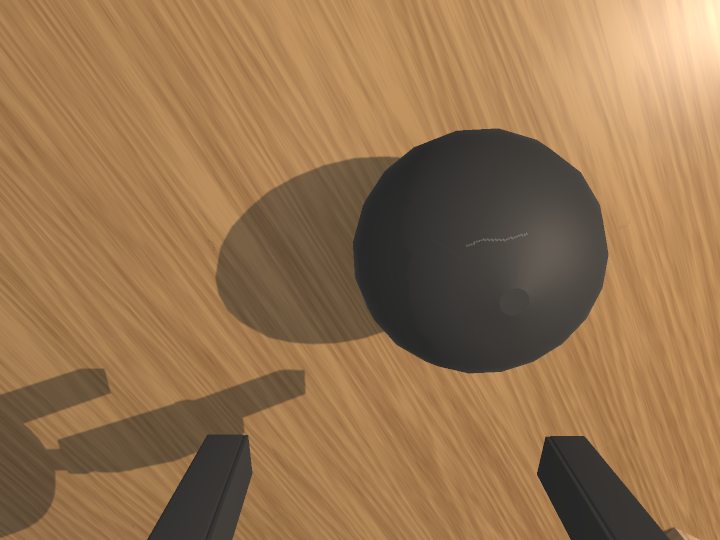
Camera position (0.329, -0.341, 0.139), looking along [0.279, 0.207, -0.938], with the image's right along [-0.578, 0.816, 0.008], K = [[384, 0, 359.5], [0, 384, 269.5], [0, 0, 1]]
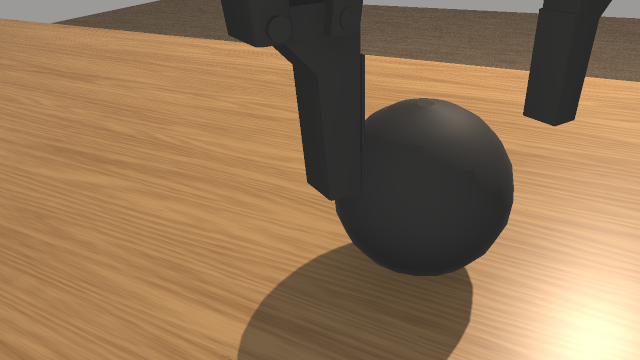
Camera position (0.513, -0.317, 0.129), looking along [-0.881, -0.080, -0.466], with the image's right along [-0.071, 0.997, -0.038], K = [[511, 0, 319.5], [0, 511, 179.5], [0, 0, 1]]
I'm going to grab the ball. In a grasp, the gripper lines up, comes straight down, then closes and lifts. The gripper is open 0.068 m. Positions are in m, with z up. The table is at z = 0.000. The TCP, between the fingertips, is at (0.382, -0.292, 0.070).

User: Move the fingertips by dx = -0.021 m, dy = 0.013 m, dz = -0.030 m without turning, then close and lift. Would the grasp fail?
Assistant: Yes.

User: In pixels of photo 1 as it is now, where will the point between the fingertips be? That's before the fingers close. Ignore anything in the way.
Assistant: (462, 348)

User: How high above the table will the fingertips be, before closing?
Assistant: 0.040 m
